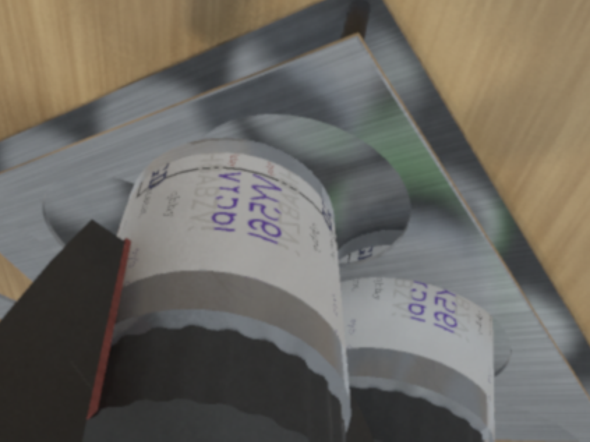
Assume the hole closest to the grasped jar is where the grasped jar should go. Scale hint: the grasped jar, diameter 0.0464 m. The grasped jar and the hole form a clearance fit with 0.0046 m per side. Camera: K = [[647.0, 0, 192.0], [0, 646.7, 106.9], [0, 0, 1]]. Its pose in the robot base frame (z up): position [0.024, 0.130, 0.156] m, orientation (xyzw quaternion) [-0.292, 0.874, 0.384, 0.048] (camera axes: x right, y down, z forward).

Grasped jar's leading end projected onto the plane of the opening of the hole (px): (247, 167)
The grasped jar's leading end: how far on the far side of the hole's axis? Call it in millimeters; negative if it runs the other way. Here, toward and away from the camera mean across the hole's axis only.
-6.0
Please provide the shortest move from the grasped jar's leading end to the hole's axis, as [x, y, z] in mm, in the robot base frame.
[-14.4, 0.4, 0.0]
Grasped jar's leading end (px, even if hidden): (230, 216)
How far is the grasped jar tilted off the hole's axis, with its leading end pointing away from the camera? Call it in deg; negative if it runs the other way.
12
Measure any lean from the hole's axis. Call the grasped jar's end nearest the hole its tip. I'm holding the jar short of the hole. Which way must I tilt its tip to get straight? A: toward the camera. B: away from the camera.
A
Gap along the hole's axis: 15.9 mm
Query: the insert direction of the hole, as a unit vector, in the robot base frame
[0.00, 0.00, -1.00]
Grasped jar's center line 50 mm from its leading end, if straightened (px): (153, 434)
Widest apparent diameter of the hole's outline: 228 px
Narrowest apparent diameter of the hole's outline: 145 px
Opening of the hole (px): (293, 198)
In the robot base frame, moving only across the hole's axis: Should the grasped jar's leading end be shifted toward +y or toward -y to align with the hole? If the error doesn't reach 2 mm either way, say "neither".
neither
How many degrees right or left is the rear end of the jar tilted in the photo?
9° right.
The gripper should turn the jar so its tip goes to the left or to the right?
So the tip goes to the right.
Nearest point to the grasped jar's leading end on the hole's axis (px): (279, 249)
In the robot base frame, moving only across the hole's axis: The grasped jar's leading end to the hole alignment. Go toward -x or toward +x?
-x
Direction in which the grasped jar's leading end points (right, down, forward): [0.13, -0.52, 0.84]
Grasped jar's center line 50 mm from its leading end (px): (206, 419)
